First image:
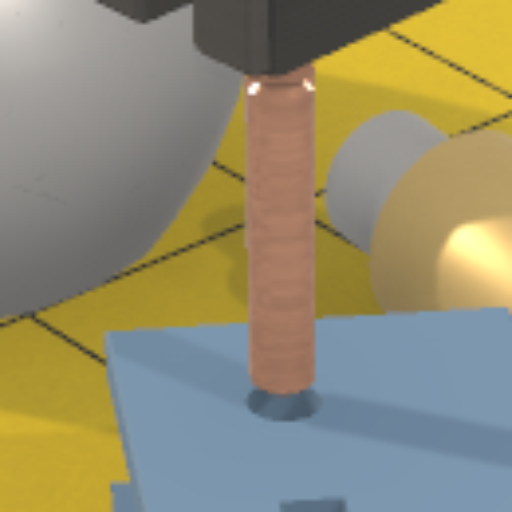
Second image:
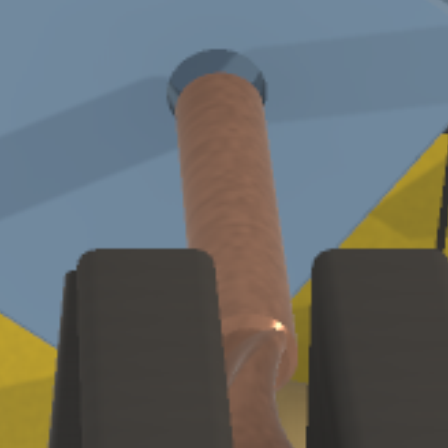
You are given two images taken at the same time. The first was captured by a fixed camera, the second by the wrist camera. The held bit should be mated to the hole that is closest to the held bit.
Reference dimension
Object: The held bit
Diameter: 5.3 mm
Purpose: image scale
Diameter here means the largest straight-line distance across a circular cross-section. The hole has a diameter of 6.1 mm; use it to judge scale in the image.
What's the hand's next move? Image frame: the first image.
It's lined up and straight, so slide it straight in.
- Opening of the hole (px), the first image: [284, 401]
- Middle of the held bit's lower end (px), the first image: [282, 381]
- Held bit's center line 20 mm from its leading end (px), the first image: [280, 148]
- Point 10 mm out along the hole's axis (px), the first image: [283, 288]
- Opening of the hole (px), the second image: [216, 93]
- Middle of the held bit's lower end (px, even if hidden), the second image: [219, 106]
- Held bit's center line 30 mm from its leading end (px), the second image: [254, 411]
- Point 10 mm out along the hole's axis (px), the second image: [227, 182]
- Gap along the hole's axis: 1.9 mm
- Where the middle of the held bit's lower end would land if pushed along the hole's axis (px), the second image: [217, 91]
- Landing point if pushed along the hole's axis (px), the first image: [282, 402]
